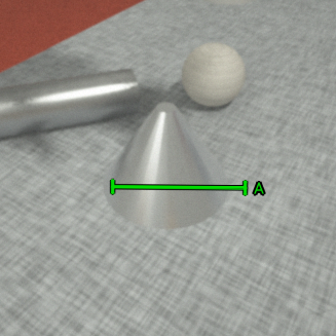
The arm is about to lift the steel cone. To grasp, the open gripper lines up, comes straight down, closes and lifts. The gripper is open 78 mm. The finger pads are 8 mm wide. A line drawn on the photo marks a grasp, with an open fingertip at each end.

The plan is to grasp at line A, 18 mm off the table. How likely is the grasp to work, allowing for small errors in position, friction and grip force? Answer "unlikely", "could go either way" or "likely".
unlikely
